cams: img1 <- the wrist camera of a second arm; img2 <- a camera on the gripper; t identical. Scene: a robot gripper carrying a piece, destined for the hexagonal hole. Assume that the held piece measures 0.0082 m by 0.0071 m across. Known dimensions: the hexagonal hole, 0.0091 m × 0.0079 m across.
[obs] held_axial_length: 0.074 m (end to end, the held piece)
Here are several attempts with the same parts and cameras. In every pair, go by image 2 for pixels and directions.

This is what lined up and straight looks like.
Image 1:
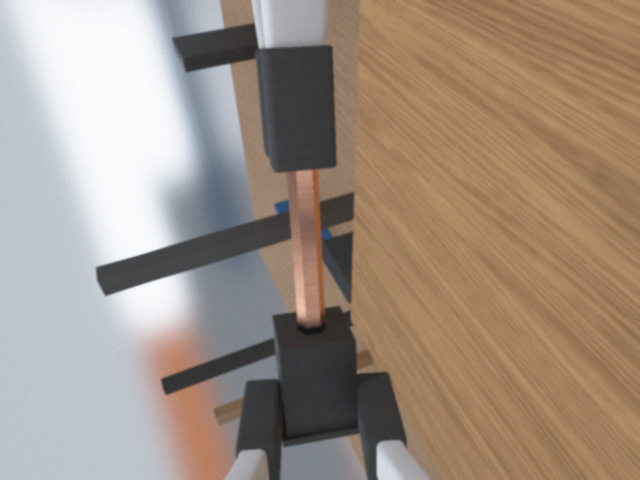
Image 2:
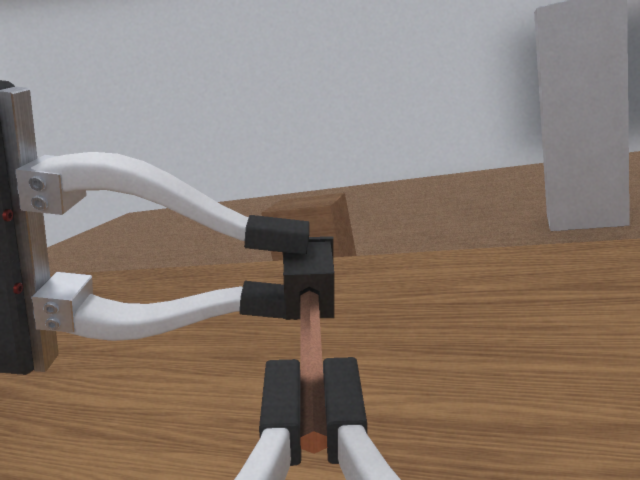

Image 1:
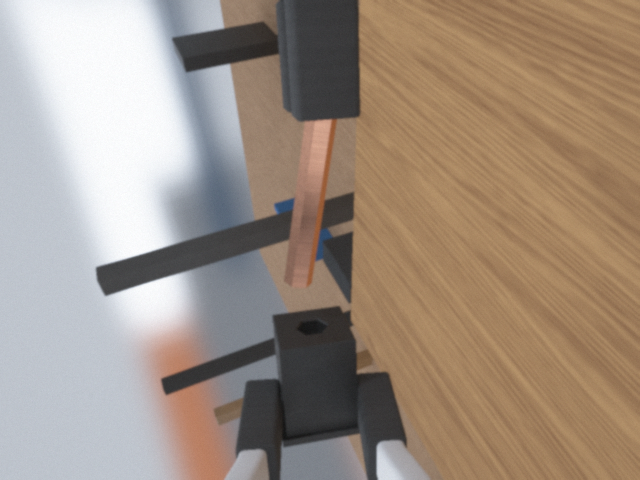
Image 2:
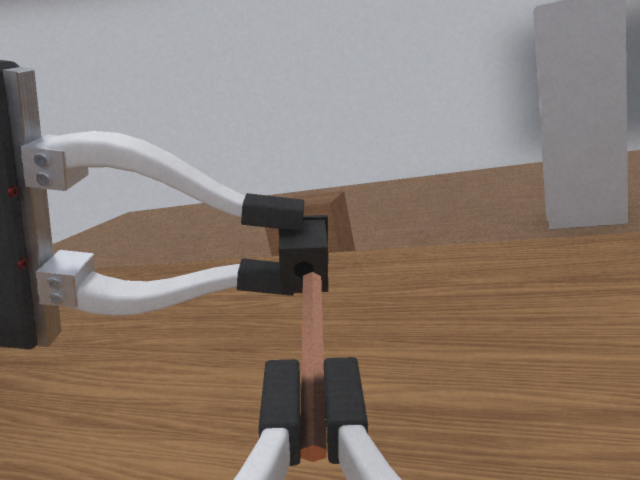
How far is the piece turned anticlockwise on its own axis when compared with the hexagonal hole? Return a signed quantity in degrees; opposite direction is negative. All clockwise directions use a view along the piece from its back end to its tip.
-3
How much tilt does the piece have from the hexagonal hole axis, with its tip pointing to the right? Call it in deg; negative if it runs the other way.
+1
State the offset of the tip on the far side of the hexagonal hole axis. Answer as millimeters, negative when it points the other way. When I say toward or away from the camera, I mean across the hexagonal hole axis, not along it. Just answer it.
-2.9
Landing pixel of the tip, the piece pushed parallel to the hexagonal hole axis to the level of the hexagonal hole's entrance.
(311, 264)

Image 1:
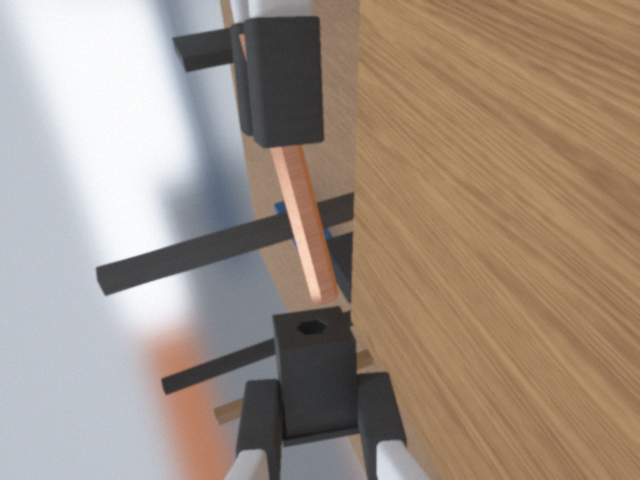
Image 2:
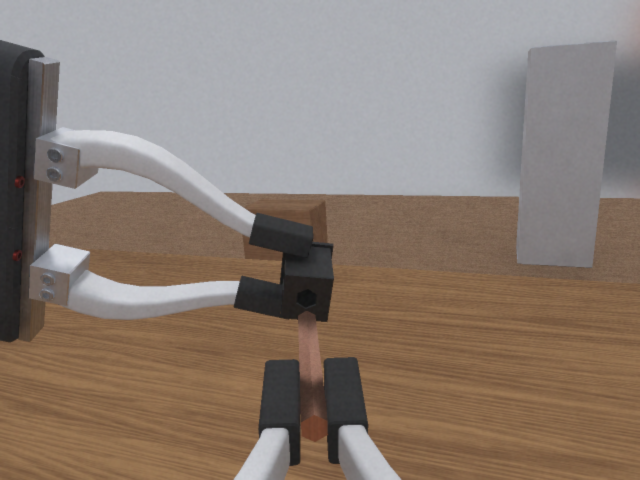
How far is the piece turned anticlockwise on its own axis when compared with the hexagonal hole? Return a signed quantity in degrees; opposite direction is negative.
+8
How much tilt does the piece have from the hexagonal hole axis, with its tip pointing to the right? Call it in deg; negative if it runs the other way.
-1
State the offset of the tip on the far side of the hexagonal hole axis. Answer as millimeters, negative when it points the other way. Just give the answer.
+4.7
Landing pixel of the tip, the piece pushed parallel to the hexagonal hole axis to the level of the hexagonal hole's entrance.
(306, 308)
